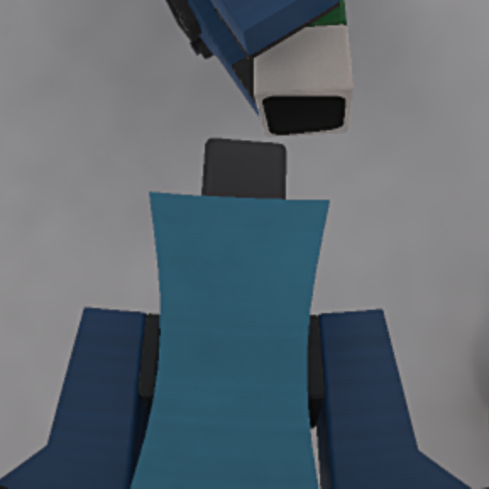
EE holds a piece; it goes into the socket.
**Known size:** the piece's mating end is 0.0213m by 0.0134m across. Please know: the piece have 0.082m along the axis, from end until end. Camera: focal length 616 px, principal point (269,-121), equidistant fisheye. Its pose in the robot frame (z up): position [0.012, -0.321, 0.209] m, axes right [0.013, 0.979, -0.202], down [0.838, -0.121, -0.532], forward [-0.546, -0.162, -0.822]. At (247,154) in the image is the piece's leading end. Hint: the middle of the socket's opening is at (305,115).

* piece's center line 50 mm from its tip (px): (234,432)
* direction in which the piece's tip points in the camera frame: [0.03, -0.77, 0.64]
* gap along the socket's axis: 12.0 mm
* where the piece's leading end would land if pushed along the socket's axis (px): (247,93)
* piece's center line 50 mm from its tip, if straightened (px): (251,435)
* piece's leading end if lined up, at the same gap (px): (308,171)
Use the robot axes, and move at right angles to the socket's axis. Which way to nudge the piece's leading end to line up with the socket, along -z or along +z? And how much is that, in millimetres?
-z, 14.7 mm
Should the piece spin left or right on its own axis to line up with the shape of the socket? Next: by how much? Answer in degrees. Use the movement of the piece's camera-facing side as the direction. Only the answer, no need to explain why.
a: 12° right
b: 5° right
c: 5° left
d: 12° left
c
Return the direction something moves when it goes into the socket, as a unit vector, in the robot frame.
[-0.99, -0.04, -0.16]
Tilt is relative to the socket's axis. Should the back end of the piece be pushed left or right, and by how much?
Right, 3°
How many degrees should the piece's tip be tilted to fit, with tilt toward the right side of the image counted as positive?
-3°
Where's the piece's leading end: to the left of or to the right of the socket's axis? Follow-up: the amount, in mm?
left, 11.1 mm
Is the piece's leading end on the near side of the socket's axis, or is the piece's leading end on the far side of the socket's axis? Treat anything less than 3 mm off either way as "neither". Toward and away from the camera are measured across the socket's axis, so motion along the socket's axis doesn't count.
near side
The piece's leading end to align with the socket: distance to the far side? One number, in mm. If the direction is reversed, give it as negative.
13.1
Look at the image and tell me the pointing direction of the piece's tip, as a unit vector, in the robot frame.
[-0.99, 0.02, -0.12]
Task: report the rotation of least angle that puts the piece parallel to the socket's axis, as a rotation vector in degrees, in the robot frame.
[0, -2, 3]
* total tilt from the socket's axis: 4°
